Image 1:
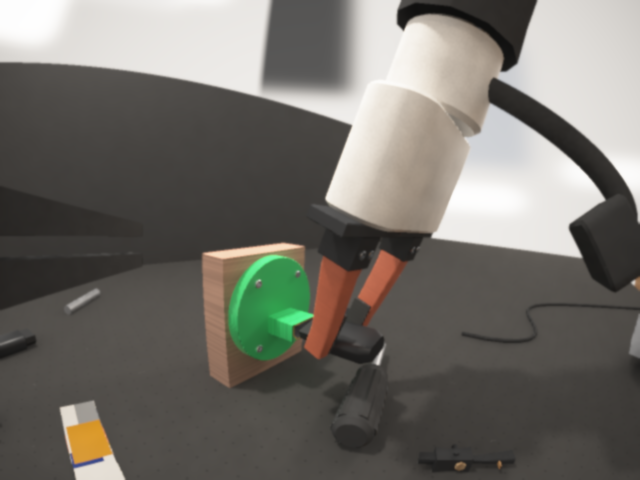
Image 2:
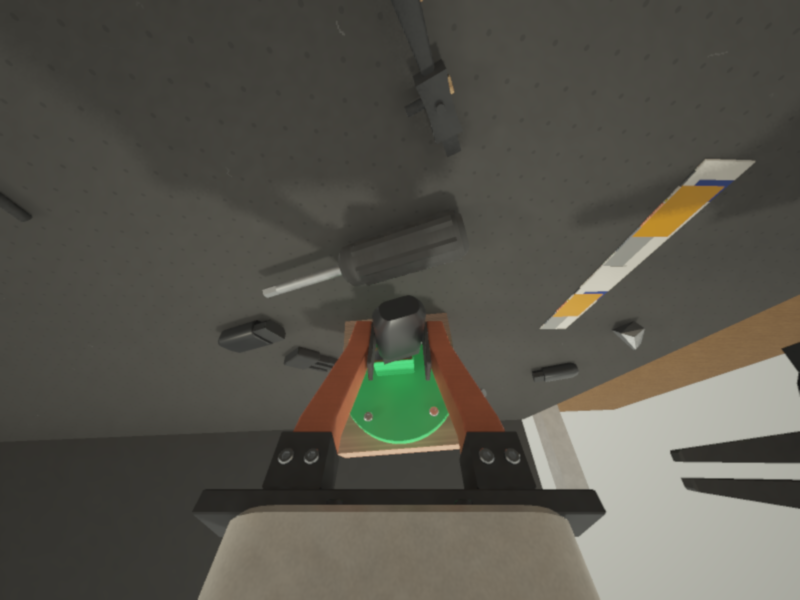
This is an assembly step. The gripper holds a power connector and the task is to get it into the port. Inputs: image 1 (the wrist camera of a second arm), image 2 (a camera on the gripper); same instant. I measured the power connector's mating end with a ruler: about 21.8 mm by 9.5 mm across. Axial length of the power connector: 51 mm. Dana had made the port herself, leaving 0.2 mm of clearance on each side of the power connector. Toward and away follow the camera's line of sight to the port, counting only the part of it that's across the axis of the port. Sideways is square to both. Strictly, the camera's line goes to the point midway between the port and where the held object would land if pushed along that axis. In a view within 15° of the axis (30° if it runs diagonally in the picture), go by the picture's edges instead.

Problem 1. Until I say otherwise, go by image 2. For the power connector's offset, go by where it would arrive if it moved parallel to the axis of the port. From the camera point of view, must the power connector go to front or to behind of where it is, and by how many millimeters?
To behind, 4.8 mm
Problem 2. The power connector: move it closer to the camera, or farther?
Farther
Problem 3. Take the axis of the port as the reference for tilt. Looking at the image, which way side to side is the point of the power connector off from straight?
Left
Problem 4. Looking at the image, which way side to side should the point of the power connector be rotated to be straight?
Right
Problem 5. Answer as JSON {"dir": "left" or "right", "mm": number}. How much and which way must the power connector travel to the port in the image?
{"dir": "left", "mm": 4.1}
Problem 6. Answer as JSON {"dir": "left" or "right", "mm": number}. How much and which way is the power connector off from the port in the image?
{"dir": "right", "mm": 4.1}
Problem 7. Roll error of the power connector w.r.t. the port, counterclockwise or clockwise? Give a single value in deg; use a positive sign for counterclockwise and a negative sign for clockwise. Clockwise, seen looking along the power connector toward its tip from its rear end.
15.7
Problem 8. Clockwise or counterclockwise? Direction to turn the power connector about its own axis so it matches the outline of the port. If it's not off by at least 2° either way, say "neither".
clockwise
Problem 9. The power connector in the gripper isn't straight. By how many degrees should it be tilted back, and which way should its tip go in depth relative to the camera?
2.0°, tip toward the camera
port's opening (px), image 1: [304, 328]
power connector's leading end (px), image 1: [310, 328]
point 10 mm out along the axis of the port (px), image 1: [315, 332]
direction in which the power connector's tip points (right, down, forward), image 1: [-0.78, -0.08, 0.62]
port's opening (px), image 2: [392, 351]
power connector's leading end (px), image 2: [399, 352]
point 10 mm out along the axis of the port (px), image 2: [391, 345]
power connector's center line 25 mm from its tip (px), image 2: [399, 333]
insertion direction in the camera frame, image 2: [0.07, 0.58, 0.81]
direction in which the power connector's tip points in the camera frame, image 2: [0.00, 0.57, 0.82]
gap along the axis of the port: 8.4 mm
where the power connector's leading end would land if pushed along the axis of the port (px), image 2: [400, 357]
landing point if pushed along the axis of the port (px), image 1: [300, 324]
